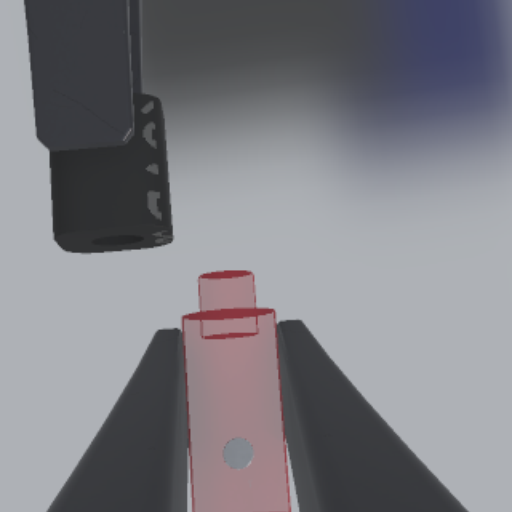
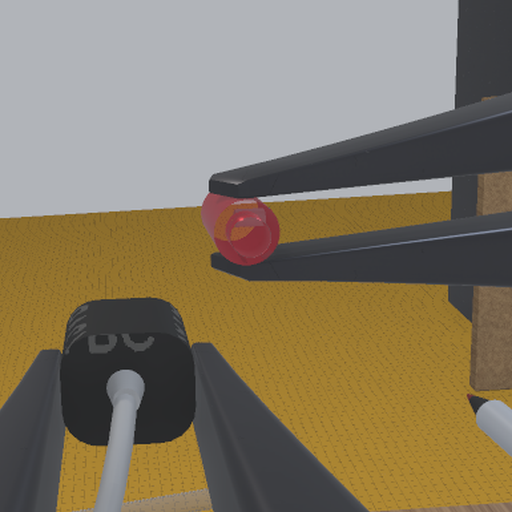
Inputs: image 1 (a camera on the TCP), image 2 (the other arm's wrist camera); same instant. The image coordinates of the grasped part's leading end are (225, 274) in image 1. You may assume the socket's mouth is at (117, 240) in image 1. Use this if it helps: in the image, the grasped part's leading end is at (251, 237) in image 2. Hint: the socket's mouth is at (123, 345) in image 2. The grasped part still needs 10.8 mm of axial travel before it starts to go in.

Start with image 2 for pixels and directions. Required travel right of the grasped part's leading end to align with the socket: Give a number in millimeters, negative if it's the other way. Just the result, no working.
-29.2
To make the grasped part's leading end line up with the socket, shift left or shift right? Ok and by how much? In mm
left, 29.2 mm
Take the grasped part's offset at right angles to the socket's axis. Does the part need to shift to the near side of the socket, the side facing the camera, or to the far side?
far
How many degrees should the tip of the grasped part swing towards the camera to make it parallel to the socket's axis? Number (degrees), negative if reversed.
-1
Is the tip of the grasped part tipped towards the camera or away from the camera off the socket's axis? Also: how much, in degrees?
towards, 1 deg
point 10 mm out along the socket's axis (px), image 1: (121, 301)
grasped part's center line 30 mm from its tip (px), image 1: (240, 497)
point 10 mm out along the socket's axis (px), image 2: (122, 329)
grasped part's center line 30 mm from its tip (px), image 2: (231, 214)
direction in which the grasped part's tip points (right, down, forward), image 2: [0.03, 0.16, -0.99]
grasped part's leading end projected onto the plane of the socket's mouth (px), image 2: (260, 249)
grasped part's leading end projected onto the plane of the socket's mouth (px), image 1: (219, 199)
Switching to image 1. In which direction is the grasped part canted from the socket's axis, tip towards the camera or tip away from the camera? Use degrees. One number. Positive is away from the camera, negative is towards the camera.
0
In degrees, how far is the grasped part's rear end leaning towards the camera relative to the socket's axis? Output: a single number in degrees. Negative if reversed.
0
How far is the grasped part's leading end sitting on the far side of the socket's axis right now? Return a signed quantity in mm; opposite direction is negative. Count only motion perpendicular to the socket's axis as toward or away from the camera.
-26.1
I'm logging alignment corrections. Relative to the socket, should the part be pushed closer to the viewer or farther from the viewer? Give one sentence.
It should be pushed farther from the viewer.
